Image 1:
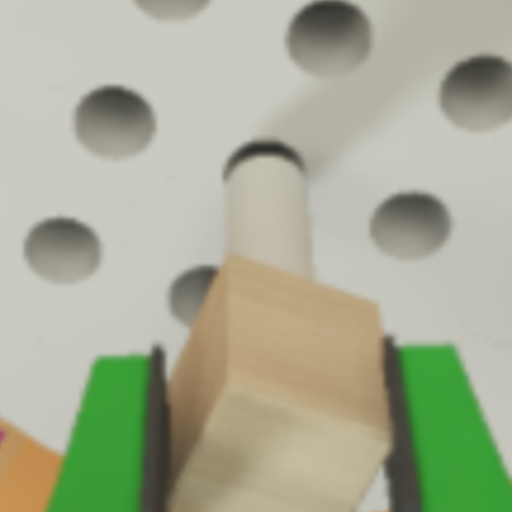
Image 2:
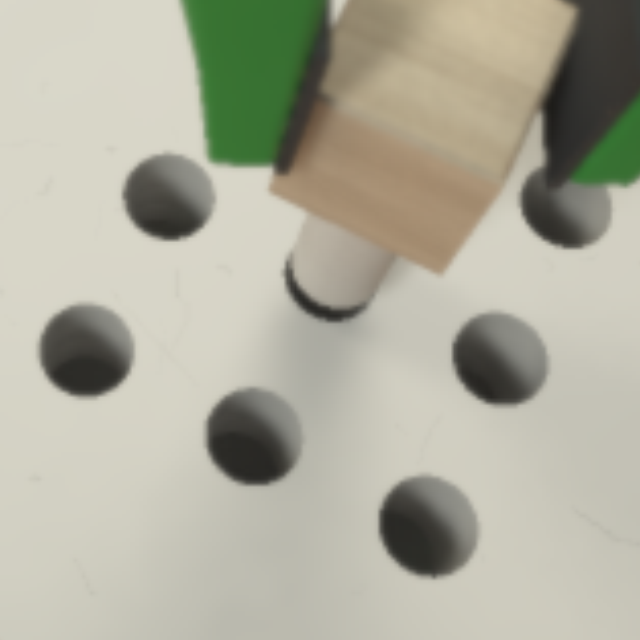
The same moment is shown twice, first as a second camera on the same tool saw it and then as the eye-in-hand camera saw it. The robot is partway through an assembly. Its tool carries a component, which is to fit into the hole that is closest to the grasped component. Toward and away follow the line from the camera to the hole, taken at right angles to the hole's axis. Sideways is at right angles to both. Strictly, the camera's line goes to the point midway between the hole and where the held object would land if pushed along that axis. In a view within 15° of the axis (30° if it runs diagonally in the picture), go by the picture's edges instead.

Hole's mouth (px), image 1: [264, 175]
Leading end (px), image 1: [266, 192]
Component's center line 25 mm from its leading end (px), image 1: [271, 314]
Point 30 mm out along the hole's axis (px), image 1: [270, 320]
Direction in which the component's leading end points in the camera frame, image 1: [0.05, -0.51, 0.86]
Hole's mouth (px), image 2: [331, 275]
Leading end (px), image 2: [338, 262]
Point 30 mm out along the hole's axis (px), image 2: [383, 171]
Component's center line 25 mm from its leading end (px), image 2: [382, 173]
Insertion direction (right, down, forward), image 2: [-0.01, 0.40, 0.92]
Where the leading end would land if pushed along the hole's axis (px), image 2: [331, 275]
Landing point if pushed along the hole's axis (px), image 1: [265, 174]

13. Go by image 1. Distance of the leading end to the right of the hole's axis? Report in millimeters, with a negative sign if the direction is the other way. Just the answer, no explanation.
+0.1

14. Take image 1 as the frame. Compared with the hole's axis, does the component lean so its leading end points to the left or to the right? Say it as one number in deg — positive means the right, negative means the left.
0

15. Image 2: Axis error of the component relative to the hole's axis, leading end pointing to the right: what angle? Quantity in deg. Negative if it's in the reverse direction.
0
